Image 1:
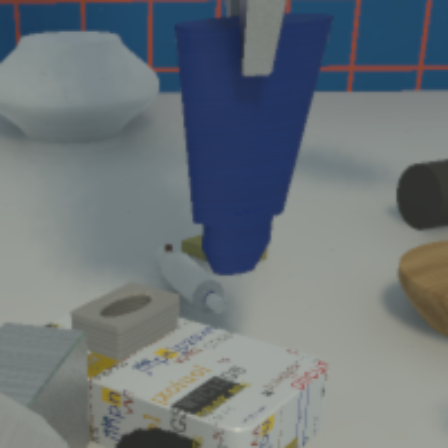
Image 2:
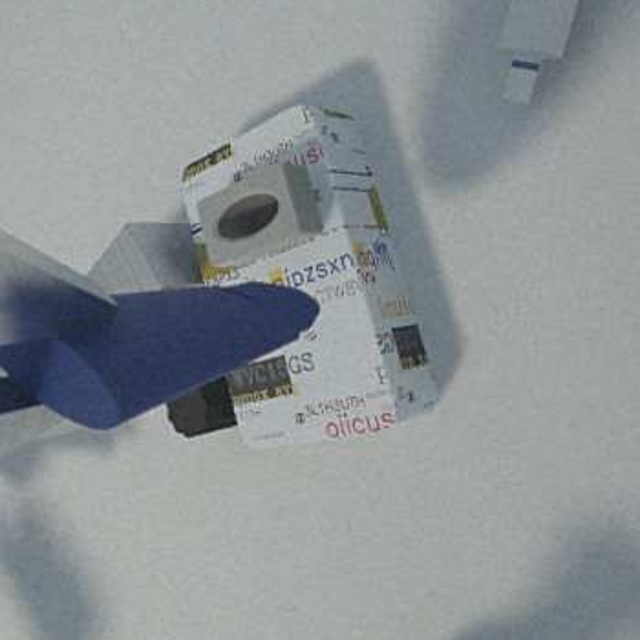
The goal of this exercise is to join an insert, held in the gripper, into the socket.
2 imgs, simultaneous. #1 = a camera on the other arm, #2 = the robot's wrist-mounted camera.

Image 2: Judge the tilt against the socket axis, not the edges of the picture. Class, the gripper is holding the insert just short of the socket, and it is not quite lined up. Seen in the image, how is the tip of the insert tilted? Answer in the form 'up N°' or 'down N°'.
up 5.0°
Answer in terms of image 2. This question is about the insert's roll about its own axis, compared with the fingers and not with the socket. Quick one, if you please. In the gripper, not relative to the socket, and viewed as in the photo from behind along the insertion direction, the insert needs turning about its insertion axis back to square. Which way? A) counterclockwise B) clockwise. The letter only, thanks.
B
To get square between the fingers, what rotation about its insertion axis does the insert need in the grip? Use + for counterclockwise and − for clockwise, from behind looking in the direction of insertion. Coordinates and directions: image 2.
-17.4°
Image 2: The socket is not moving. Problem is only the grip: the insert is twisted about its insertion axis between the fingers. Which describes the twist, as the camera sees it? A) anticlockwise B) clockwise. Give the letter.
A
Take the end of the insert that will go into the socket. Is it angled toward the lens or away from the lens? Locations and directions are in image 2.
Toward the lens
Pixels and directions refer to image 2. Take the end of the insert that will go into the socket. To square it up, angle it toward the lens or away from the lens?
Away from the lens
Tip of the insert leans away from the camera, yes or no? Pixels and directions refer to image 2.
No
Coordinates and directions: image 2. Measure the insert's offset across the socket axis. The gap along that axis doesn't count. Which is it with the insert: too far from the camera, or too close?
Too close to the camera, 23 mm.
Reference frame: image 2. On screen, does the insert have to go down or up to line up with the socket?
Up
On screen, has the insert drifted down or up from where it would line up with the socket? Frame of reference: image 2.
Down
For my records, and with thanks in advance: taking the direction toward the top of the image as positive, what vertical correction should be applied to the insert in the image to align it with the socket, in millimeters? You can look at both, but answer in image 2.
+20 mm
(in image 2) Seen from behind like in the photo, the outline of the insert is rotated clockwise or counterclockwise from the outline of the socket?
clockwise
